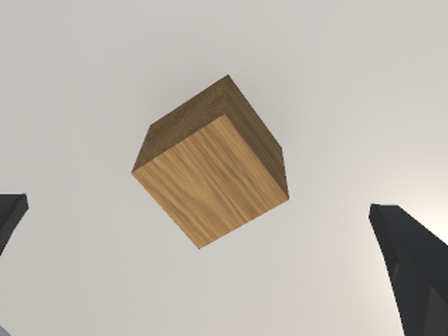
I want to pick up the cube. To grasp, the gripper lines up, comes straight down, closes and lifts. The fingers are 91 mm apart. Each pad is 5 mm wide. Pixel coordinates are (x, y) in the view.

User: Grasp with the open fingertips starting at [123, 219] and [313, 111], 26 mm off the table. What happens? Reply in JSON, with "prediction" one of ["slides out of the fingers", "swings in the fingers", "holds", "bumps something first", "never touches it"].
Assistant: {"prediction": "holds"}
